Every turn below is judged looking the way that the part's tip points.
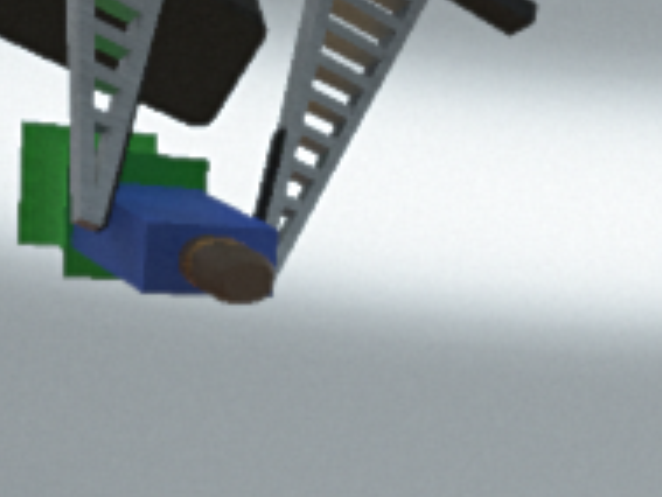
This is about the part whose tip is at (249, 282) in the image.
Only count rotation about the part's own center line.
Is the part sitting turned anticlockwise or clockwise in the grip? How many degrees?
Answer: 19° clockwise

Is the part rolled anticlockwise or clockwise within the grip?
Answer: Clockwise
